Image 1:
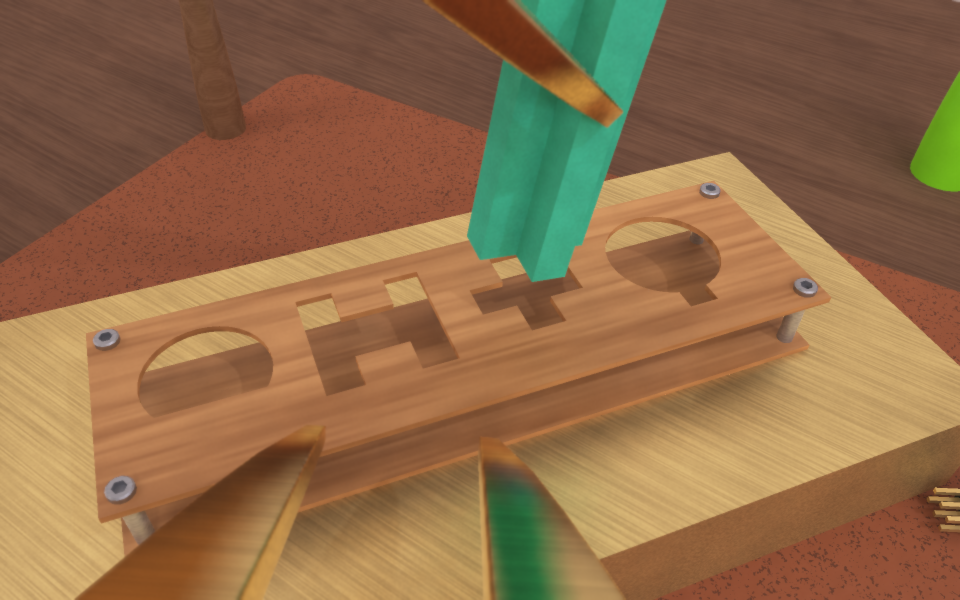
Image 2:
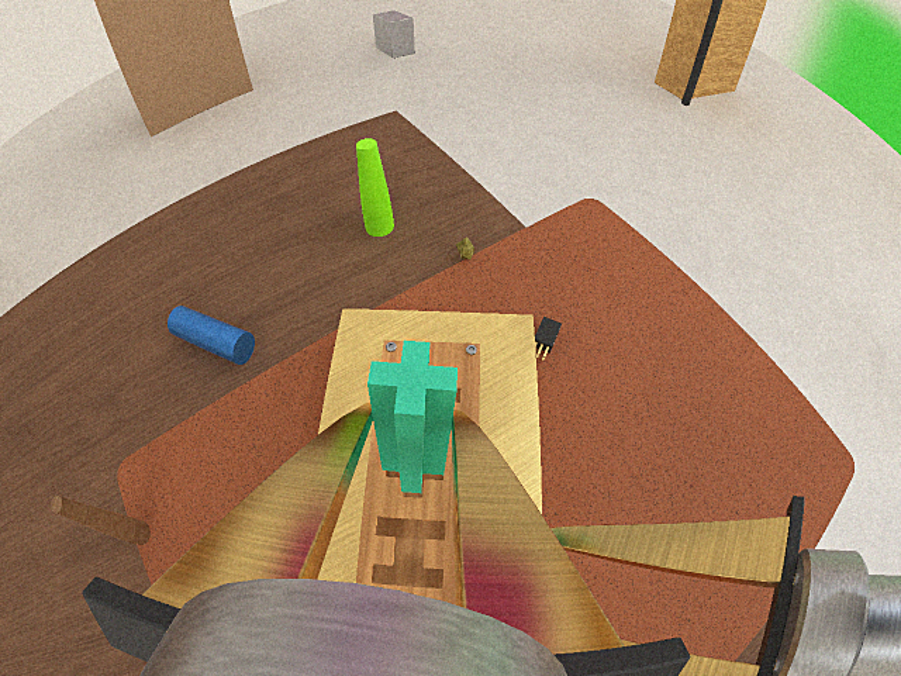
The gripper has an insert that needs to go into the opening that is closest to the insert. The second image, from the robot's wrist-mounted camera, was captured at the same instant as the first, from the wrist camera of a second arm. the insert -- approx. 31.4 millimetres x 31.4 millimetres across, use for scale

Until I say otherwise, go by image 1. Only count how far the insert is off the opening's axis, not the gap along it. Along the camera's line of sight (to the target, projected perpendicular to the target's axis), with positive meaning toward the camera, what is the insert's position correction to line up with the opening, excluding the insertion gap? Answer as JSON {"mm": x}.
{"mm": -2.1}
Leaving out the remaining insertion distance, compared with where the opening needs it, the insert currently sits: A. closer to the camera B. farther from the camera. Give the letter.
A
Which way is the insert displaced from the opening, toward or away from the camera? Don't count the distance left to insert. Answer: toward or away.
toward
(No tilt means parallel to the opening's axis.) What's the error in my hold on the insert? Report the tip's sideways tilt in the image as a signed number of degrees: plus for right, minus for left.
-9°
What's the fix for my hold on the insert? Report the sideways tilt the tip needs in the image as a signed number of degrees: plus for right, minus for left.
9°
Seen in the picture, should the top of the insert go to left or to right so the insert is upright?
left
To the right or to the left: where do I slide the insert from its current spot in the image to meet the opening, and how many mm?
To the right, 1.5 mm
